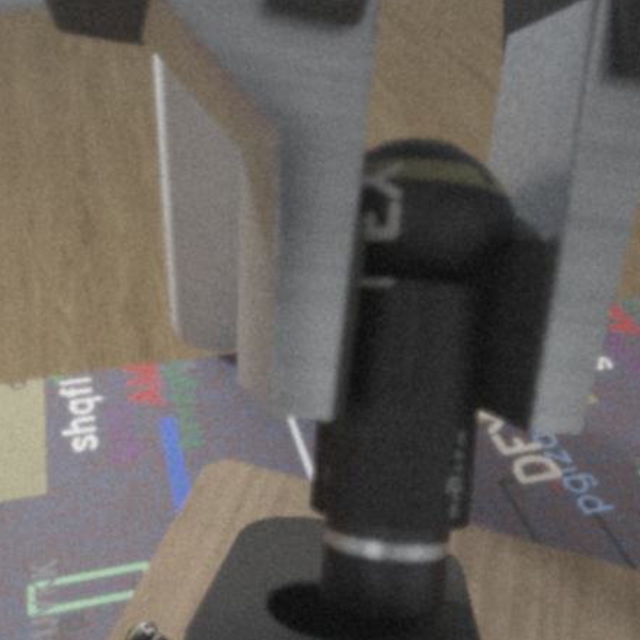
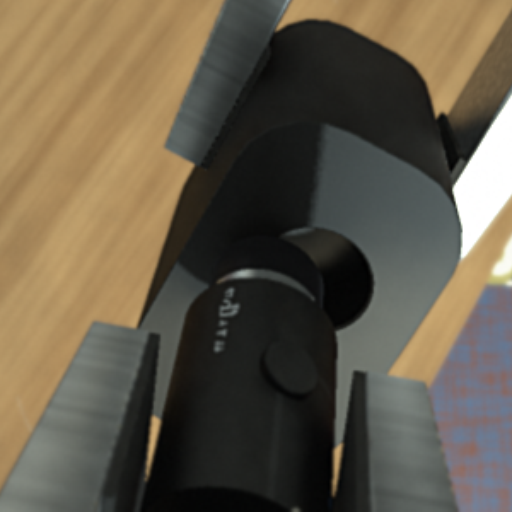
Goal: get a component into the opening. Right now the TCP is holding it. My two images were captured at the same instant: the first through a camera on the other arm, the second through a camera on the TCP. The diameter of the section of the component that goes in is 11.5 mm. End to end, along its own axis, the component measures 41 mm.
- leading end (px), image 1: (381, 599)
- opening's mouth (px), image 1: (331, 609)
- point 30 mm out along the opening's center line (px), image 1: (373, 278)
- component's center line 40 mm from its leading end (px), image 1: (417, 165)
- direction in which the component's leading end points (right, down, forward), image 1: [-0.08, 1.00, 0.00]
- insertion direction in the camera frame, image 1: [-0.11, 0.98, 0.14]
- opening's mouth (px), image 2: (313, 280)
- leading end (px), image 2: (267, 279)
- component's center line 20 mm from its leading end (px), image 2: (244, 455)
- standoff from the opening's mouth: 0.9 mm
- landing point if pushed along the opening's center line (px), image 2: (267, 274)
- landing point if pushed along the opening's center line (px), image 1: (379, 608)
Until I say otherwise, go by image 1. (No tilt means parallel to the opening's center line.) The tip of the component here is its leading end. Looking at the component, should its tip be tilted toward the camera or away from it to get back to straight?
away
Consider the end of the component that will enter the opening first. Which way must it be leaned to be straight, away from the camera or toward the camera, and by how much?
Away from the camera, 8°
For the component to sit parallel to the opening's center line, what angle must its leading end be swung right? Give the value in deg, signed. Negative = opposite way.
-3
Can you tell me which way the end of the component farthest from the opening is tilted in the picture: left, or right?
Left
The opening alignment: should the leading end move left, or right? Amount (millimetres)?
left, 4.3 mm
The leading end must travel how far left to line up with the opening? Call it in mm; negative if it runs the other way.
4.3
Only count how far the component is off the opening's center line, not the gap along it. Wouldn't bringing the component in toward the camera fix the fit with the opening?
Yes
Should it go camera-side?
Yes.
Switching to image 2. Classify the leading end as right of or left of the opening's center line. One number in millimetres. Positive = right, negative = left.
-4.7
